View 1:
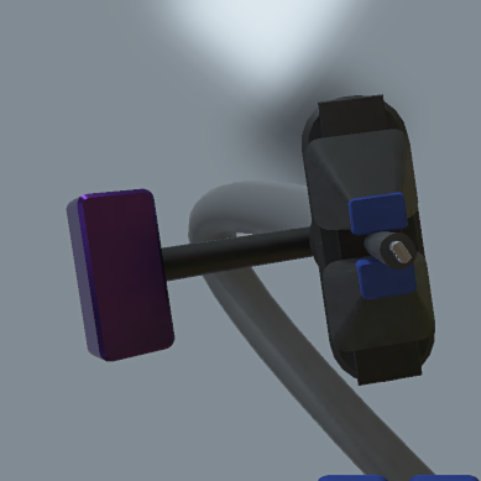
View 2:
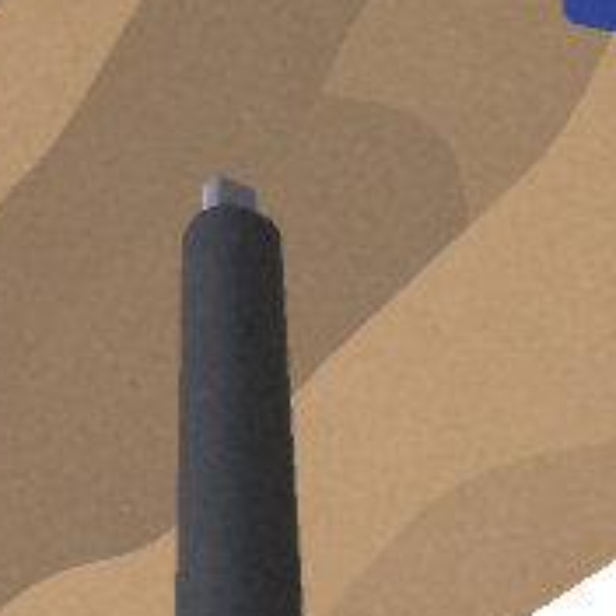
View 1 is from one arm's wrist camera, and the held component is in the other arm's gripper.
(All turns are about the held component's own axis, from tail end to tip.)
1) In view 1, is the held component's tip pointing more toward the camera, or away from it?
toward
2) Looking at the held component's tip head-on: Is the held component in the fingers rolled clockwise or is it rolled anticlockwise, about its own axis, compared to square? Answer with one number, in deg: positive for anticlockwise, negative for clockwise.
26
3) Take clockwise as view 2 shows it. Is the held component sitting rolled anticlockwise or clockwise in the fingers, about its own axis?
clockwise
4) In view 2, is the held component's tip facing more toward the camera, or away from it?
away
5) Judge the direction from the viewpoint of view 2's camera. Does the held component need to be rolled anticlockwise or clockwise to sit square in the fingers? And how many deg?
anticlockwise, 26°
